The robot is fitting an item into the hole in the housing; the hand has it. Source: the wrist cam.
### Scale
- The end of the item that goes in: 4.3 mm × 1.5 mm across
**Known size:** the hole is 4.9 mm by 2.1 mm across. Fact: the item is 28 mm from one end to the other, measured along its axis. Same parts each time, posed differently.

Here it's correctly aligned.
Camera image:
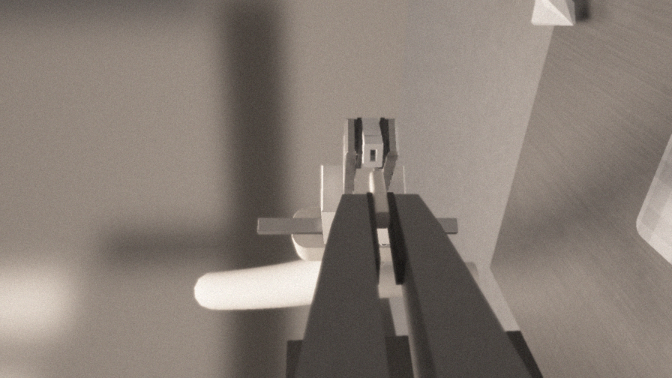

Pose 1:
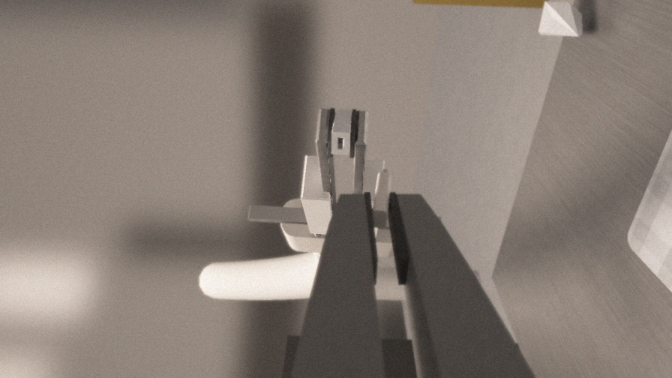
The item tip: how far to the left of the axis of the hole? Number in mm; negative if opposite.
-17
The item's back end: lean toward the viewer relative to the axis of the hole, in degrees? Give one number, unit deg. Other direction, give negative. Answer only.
0.8

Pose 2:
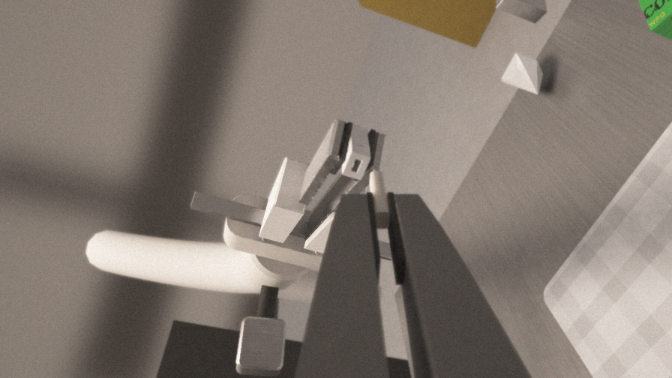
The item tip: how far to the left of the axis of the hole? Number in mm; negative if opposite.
-7
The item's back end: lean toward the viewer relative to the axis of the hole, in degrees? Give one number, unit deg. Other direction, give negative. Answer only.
0.0
